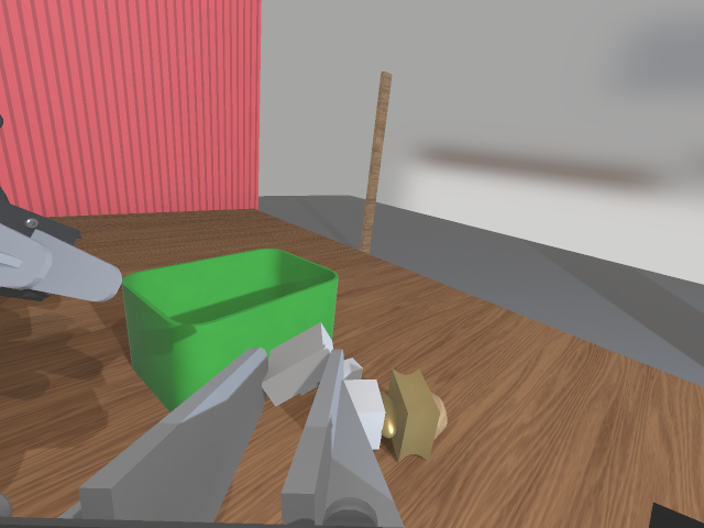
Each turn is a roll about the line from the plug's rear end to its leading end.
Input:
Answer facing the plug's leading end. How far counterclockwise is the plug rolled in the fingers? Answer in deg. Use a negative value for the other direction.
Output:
-28
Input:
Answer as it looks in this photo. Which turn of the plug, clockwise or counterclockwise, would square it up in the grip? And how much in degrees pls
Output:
clockwise, 28 deg
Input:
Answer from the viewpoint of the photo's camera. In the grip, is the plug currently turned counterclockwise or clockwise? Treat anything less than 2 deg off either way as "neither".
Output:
counterclockwise
